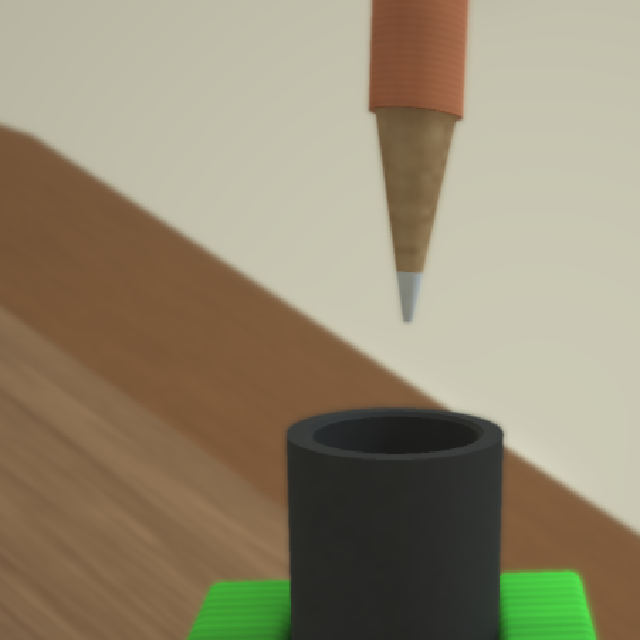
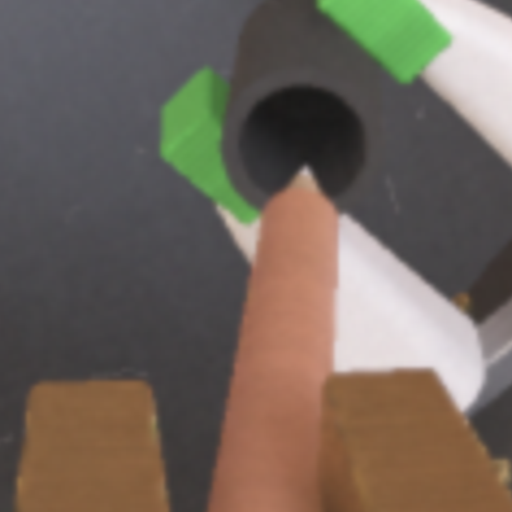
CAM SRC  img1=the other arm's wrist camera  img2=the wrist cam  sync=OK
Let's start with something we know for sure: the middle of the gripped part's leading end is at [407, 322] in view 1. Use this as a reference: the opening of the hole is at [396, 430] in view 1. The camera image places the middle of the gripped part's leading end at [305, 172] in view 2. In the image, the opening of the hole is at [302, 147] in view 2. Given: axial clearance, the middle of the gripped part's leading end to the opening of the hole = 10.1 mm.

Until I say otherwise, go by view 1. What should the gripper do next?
Swing the gripped part's rear end 2° to the left and 3° toward the viewer, pivoting on its leading end. Then guide it straight in.
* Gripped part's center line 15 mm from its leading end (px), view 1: [414, 152]
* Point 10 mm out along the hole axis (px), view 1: [397, 324]
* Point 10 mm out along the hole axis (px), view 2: [300, 178]
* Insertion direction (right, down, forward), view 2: [0.19, -0.34, 0.92]
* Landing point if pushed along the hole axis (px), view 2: [306, 141]
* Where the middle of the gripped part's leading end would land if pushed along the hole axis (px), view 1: [407, 429]
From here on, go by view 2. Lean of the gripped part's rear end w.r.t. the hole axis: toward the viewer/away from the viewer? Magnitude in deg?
Toward, 4°
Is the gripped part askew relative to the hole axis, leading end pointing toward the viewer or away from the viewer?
Away
